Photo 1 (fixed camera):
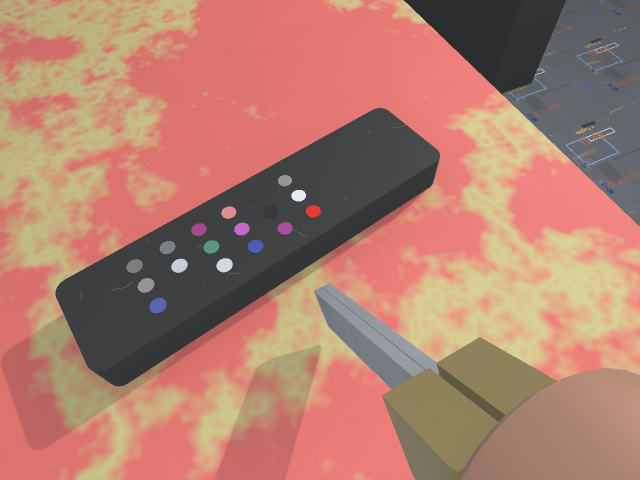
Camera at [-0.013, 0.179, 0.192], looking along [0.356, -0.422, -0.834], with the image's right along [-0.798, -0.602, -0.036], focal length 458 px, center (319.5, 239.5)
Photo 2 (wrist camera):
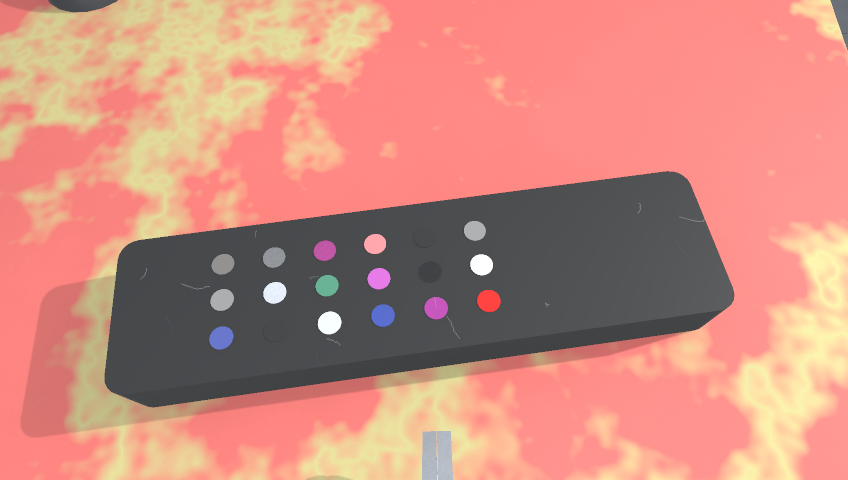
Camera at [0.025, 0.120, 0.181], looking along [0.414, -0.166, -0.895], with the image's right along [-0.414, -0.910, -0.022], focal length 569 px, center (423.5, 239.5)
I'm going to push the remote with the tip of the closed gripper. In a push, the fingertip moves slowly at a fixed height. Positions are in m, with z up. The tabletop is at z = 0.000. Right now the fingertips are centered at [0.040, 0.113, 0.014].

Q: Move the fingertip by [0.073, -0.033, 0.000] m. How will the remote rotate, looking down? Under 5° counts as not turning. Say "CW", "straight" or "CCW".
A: CCW

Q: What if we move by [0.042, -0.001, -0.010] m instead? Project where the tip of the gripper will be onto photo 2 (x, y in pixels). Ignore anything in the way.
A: [384, 329]

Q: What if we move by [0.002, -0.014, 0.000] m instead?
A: [479, 427]

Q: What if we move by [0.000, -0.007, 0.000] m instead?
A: [461, 442]

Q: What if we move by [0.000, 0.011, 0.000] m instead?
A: [399, 472]
